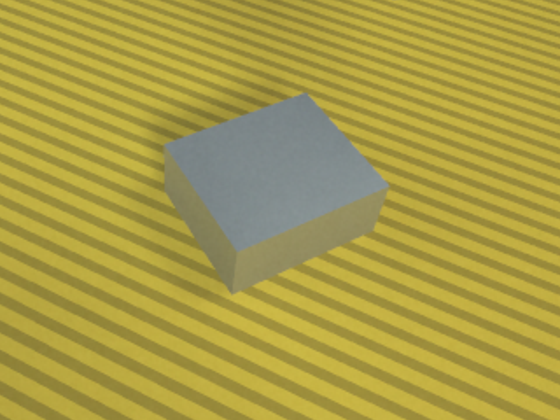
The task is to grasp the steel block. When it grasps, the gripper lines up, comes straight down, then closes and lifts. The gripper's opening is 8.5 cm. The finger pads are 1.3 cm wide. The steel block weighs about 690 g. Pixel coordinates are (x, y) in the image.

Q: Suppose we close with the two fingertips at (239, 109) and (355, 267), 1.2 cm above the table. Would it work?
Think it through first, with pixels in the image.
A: Way in: clear.
The fingers overlap it by 1.5 cm from their tips.
Width at the pads: 5.3 cm
Once gripped, the pads press on it head-on.
Weight: about 690 g
Center of mass: (270, 188), 1.0 cm horizontally from the middle of where it's gripped
The pads can hold that.
Answer: Yes.
